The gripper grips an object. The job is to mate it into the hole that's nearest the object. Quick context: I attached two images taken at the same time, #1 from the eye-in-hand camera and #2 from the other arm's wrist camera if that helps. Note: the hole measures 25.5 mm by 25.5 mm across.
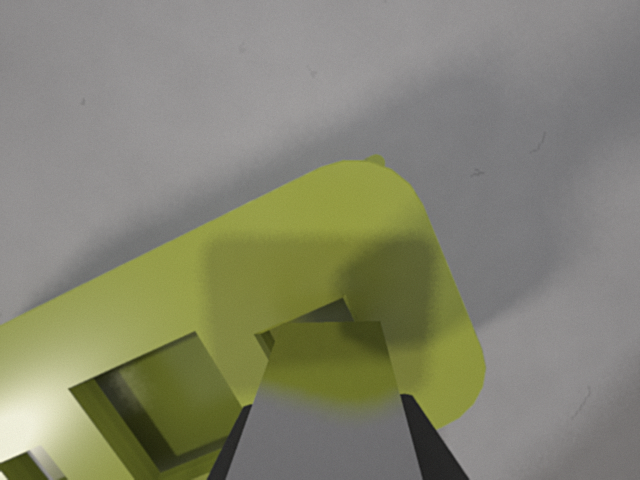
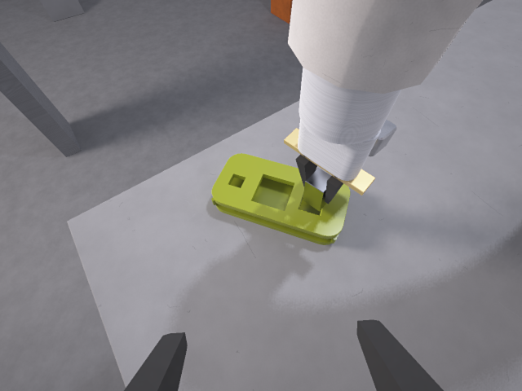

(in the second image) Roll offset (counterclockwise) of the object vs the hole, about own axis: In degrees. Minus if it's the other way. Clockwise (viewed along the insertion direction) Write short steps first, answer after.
Across its tip, its midline runs from x=309, y=194 to x=324, y=204
Matched to the hole, that would run from x=307, y=196 to x=326, y=201
So it's rolled about 22° clockwise
=> -22

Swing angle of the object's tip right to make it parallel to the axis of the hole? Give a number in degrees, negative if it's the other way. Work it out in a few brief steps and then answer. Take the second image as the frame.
Tip at x=317, y=199
30 mm back along its center line: x=319, y=185
If it were straight, that would be at x=321, y=185
The difference has a component of 1.5 px left
At about 0.94 px/mm, that's 1.5 / 0.94 = 1.6 mm
Its rear end leans asin(1.6 / 30) = 3° that way, so its tip points right
=> -3

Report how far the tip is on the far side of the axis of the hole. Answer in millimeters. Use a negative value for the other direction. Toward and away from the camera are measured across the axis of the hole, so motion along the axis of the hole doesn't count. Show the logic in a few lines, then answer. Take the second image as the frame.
The second image: tip at x=317, y=199, hole at x=312, y=203
The first image: tip at x=332, y=363, hole at x=320, y=355
Let g be the gap along the axis, d the offset away from the second image's camera, and s the offset to the right in the second image
s ≈ 4.4 mm
In the second image it looks 5.9 mm out along the axis: 0.52 g + 0.86 d - 0.01 s = 5.9
In the first image it looks 1.7 mm out along the axis: 0.55 g - 0.74 d - 0.38 s = 1.7
Solving: g = 8.5 mm, d = 1.8 mm
=> 1.8

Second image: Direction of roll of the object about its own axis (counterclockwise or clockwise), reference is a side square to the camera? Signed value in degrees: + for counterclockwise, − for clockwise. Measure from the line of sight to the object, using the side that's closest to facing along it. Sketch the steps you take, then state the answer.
Across its tip, its midline runs from x=309, y=194 to x=324, y=204
Square to the camera, that would run from x=307, y=197 to x=326, y=201
So it's rolled about 27° clockwise
=> -27
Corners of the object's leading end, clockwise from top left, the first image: x=284, y=324, x=378, y=321, x=379, y=401, x=291, y=402
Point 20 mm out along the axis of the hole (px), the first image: x=319, y=410
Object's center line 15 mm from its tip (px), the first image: x=331, y=411
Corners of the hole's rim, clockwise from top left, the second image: x=304, y=191, x=324, y=197, x=319, y=215, x=299, y=208
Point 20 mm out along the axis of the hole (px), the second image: x=314, y=194
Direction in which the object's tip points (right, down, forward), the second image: [0.07, 0.55, 0.83]
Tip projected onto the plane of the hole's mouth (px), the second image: x=315, y=203
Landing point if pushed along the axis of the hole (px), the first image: x=332, y=344
